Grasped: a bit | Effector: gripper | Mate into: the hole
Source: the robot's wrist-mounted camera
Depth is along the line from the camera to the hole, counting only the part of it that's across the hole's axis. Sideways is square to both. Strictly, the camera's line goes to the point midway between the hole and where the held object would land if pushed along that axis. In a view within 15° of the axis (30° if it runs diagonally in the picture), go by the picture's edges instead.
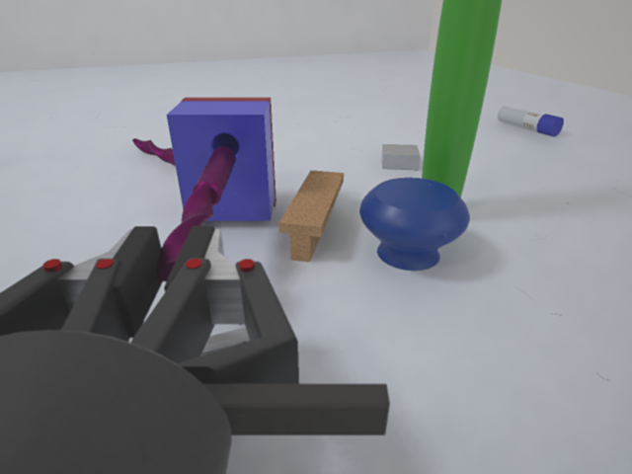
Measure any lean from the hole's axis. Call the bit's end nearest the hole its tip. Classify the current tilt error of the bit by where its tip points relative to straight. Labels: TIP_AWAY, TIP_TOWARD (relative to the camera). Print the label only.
TIP_TOWARD

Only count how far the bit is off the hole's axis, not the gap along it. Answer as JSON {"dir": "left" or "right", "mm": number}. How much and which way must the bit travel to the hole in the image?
{"dir": "left", "mm": 1.8}

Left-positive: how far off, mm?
-1.8 mm

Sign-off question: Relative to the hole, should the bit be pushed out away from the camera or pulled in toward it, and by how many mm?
In toward the camera, 2.9 mm

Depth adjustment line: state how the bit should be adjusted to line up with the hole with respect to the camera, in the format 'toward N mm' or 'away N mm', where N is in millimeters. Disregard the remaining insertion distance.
toward 2.9 mm

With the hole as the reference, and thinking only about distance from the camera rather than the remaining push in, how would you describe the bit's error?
Further from the camera than the target
